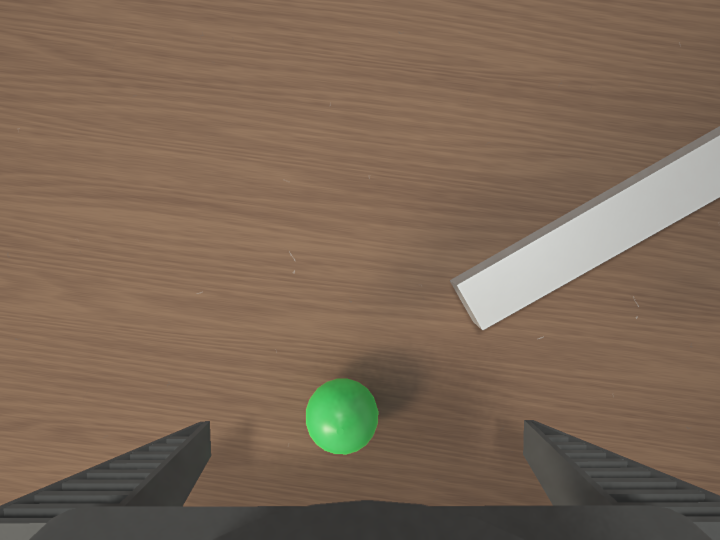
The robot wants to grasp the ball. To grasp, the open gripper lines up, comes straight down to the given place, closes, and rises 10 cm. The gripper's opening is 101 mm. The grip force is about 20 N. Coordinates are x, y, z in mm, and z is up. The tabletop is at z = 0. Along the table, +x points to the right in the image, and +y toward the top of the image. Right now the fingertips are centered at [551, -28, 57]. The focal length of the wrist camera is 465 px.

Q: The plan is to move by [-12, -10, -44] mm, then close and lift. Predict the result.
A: It's held firmly, and lifts cleanly.
